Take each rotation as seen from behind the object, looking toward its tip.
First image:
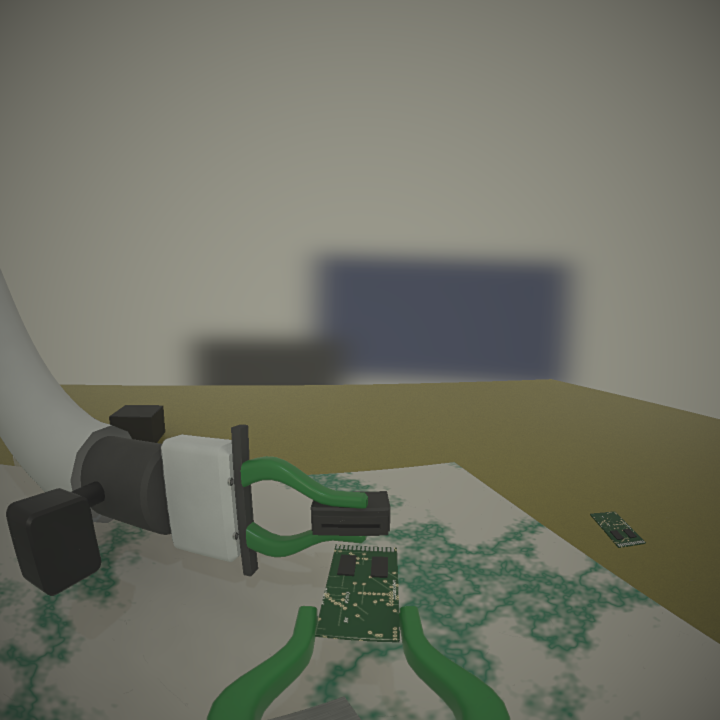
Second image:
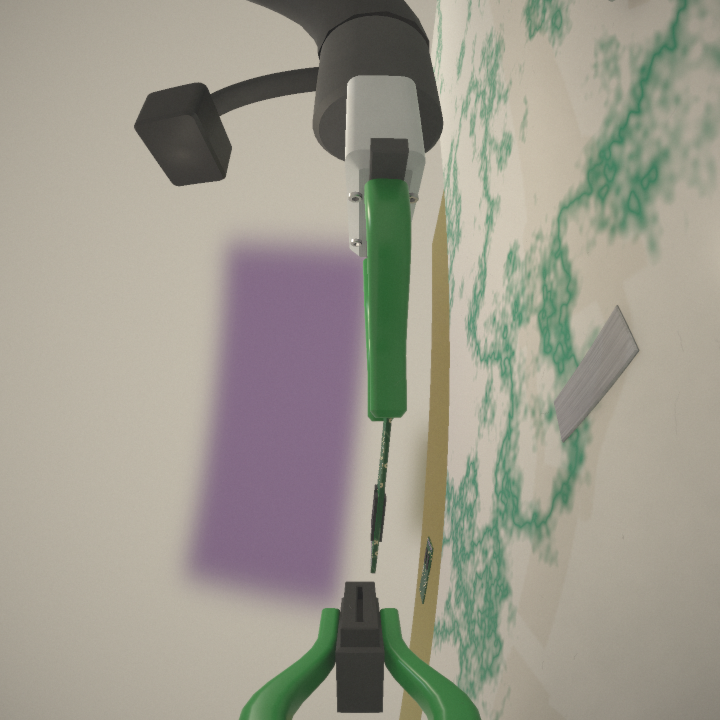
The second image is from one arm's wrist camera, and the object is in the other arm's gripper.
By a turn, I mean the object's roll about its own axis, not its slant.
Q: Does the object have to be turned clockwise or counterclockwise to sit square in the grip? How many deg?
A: Counterclockwise, 1.6°

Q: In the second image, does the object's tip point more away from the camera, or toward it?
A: Away

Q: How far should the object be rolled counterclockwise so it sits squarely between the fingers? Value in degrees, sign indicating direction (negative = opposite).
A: 1.6
